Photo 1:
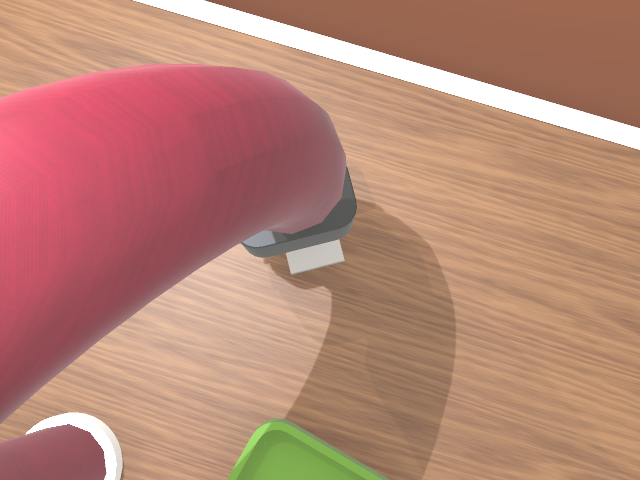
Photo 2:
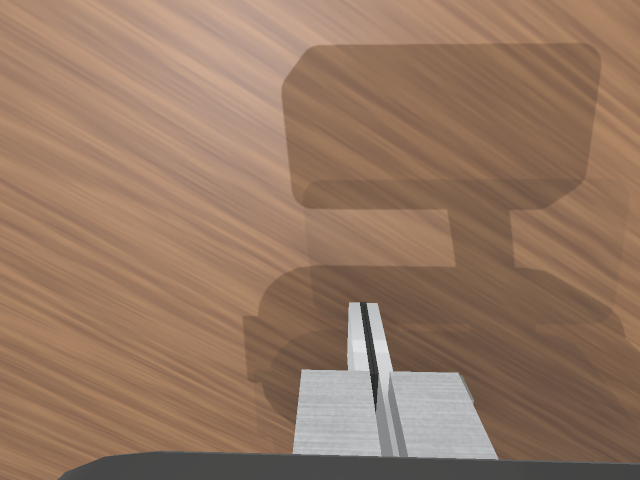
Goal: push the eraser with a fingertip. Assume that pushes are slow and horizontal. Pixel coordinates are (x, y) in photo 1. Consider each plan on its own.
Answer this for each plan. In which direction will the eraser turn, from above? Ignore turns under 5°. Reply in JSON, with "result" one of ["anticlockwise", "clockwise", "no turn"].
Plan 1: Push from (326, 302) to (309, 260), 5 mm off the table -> {"result": "clockwise"}
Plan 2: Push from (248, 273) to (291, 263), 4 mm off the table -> {"result": "no turn"}
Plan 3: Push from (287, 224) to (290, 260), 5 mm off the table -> {"result": "anticlockwise"}
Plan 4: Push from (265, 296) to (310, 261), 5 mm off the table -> {"result": "no turn"}
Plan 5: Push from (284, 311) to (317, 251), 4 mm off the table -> {"result": "clockwise"}
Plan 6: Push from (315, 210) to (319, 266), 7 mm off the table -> {"result": "clockwise"}
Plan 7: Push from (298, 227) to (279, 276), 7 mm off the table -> {"result": "anticlockwise"}
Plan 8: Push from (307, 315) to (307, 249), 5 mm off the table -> {"result": "clockwise"}
